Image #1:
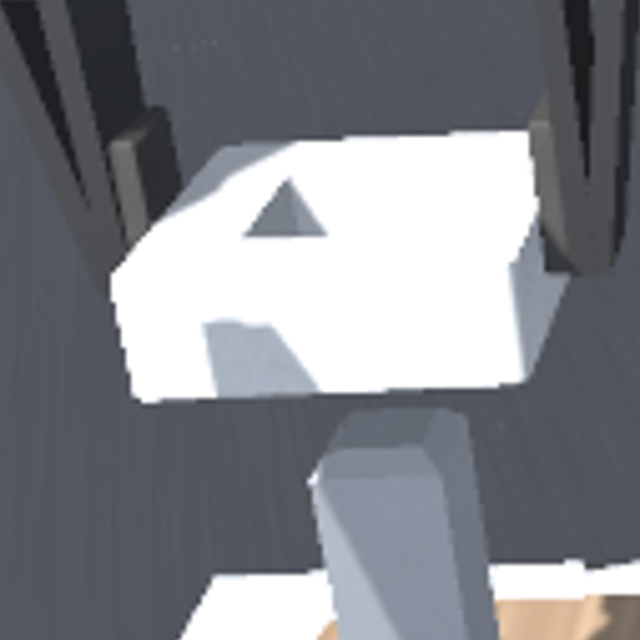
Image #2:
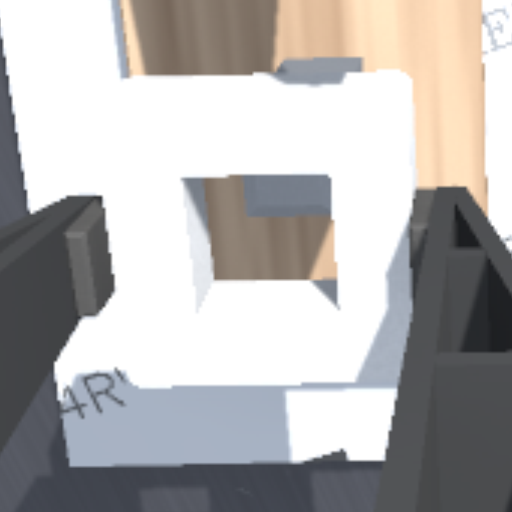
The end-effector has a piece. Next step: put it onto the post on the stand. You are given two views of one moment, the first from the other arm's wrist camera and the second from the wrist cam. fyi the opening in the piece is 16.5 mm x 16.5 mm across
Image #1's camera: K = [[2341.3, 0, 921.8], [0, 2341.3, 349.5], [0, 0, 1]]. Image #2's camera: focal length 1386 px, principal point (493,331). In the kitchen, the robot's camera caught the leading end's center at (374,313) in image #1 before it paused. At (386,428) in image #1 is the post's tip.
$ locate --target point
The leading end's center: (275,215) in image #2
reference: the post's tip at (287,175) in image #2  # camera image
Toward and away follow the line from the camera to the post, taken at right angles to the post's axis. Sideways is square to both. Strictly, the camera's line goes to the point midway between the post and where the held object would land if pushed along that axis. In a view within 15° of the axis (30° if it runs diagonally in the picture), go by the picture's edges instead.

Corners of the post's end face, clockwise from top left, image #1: (353,410), (438,407), (420,446), (333,450)
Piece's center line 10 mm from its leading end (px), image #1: (357,211)
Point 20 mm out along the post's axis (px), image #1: (353,228)
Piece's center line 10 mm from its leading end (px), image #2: (263,242)
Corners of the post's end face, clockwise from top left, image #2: (252,144), (316,143), (321,205), (258,206)
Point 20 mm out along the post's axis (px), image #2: (263,224)
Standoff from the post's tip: 10.8 mm
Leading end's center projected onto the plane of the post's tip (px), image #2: (288,189)
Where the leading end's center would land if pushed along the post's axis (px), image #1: (391,418)
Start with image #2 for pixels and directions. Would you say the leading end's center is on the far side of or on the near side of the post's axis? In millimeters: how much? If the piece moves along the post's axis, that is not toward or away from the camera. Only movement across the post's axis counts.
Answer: Far side, 1.7 mm
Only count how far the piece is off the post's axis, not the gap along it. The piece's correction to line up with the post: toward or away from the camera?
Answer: Toward
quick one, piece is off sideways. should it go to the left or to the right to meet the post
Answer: to the left
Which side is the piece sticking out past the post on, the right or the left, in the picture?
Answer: right
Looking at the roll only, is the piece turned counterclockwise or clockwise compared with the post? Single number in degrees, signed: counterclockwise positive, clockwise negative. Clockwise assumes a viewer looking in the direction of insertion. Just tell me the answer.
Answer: 0
